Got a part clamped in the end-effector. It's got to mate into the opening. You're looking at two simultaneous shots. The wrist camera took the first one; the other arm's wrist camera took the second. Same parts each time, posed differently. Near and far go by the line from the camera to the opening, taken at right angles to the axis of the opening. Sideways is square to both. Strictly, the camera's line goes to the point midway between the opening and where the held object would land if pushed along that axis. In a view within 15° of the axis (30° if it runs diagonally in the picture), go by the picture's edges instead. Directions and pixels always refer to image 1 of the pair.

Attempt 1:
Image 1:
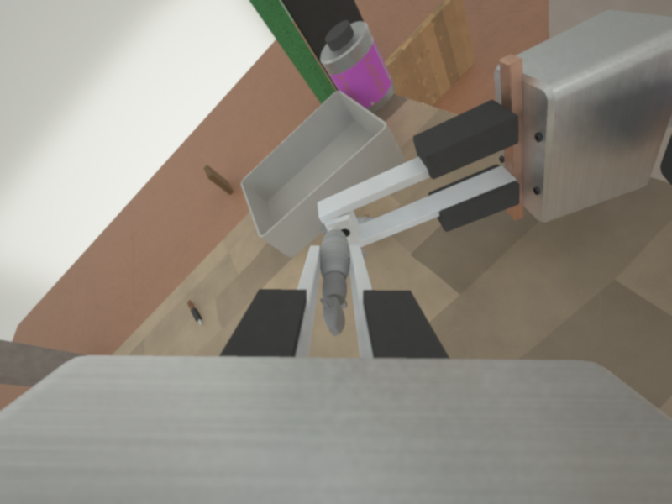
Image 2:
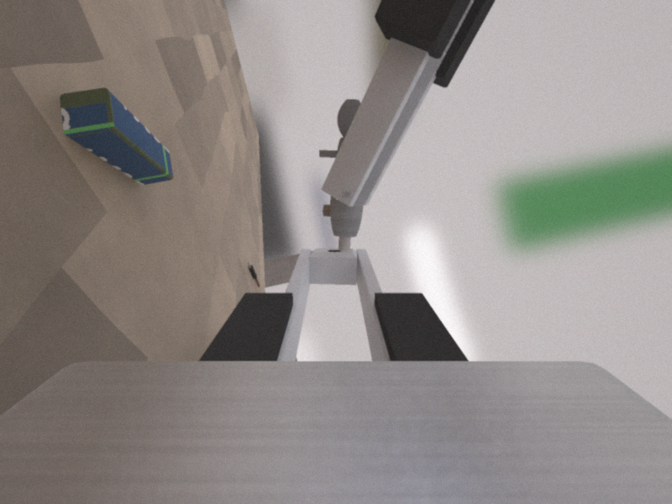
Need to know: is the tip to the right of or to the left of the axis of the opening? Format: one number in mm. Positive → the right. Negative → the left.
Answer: -6
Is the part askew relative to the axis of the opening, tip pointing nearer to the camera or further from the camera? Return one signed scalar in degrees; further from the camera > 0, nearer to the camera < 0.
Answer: 3
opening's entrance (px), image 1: (344, 233)

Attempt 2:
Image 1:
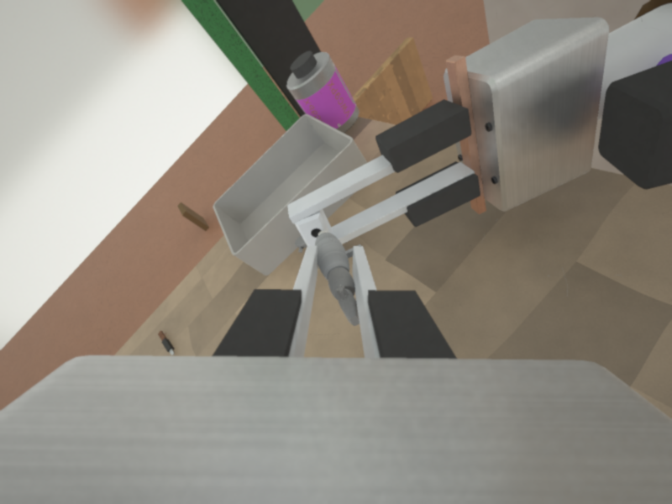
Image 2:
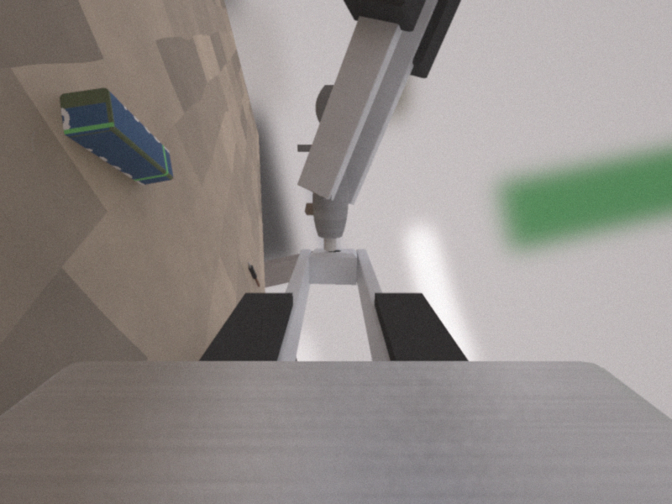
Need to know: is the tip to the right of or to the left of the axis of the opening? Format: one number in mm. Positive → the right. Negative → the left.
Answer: 4
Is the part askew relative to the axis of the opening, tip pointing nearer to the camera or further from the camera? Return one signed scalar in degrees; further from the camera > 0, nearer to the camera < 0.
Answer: 4
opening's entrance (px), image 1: (316, 233)

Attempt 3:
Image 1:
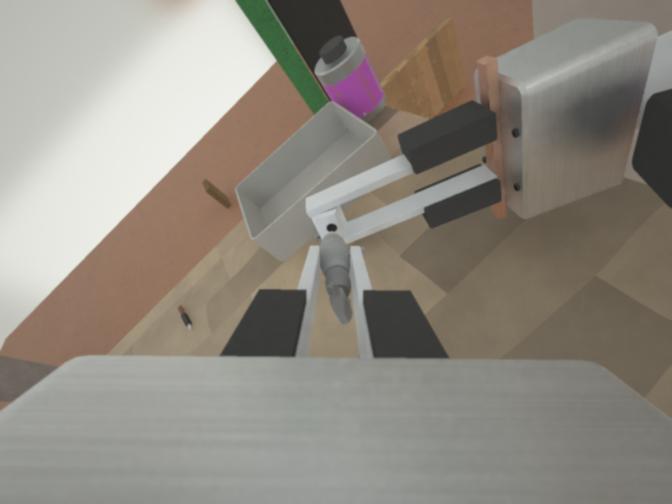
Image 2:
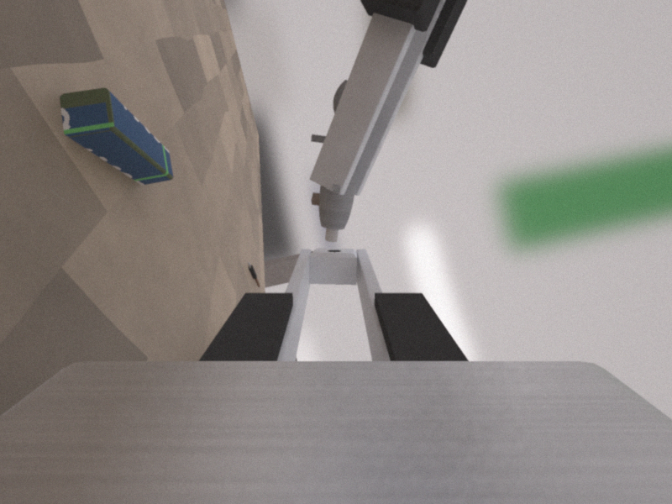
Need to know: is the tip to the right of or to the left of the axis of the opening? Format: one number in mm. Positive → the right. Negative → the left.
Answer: 0
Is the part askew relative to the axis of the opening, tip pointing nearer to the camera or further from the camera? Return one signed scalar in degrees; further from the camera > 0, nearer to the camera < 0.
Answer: 10
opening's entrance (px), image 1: (331, 228)

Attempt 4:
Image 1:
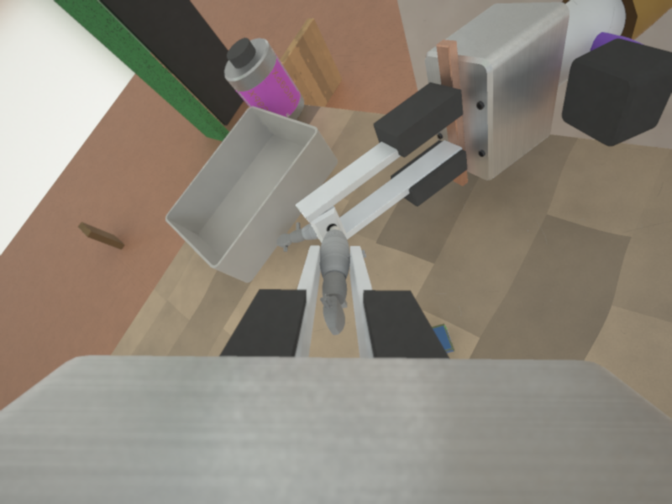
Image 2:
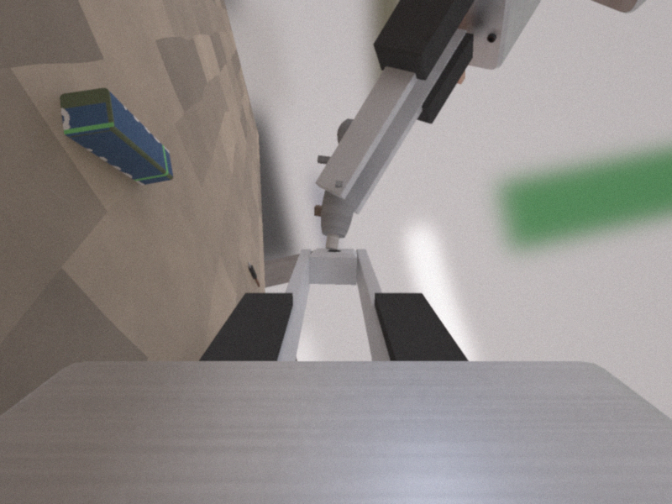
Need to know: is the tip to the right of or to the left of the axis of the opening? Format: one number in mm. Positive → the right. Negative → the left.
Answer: 1
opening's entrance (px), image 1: (331, 228)

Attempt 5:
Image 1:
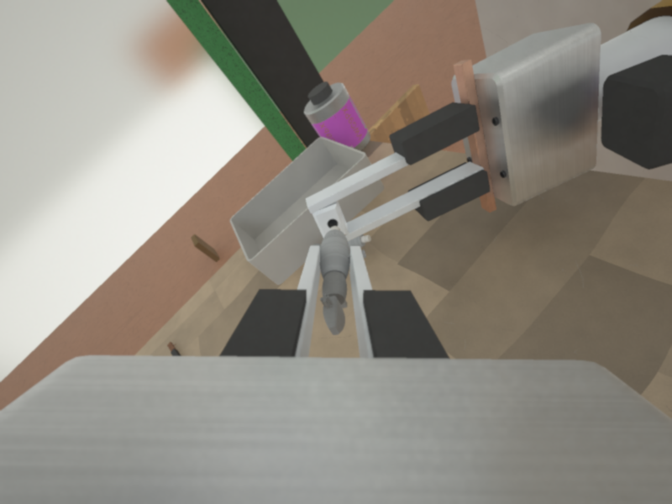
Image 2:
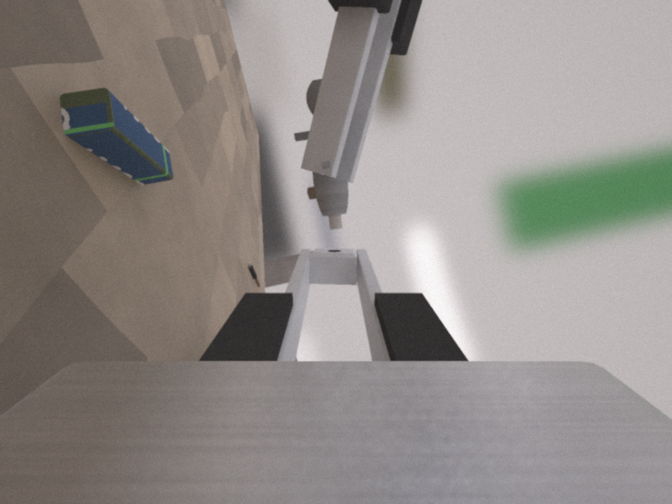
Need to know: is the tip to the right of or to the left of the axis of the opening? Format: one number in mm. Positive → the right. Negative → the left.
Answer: 1
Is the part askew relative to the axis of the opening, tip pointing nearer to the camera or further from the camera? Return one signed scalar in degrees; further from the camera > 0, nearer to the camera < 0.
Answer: -9
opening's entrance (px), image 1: (332, 223)
